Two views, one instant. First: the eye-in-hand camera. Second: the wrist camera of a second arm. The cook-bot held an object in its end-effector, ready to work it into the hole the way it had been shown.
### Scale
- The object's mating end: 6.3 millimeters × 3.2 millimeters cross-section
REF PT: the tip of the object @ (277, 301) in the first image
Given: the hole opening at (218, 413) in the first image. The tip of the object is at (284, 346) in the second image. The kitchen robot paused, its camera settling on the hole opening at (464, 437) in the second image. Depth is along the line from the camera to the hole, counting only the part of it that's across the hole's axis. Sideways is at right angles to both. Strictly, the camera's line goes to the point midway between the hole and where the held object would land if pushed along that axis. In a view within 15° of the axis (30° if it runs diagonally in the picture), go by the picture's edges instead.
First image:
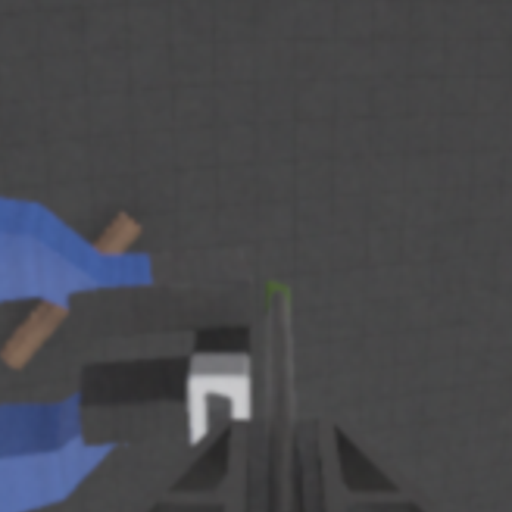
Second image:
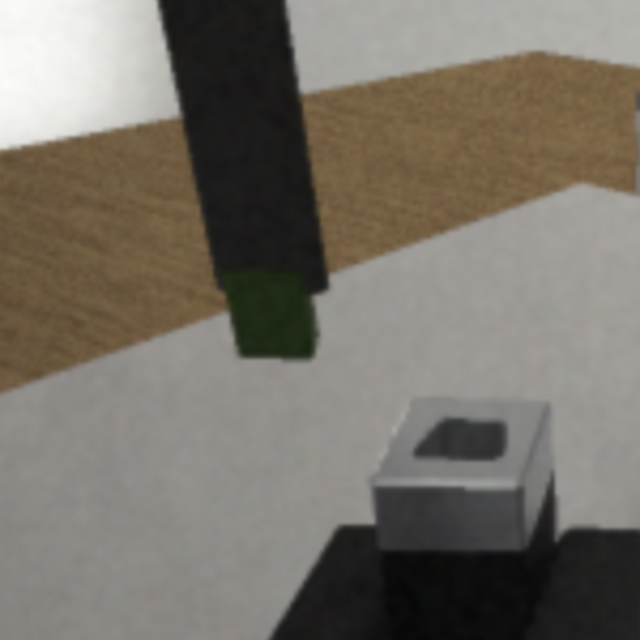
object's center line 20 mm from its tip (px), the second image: (250, 158)

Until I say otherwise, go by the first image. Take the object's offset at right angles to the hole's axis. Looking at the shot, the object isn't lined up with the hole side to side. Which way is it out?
Right

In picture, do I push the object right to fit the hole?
No

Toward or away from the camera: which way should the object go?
Away from the camera
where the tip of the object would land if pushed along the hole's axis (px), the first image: (277, 299)
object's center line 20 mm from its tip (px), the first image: (279, 366)

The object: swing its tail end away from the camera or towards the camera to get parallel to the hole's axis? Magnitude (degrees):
0.0 degrees
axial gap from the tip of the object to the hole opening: 0.6 mm
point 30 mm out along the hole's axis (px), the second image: (435, 133)
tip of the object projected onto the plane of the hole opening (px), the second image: (285, 351)
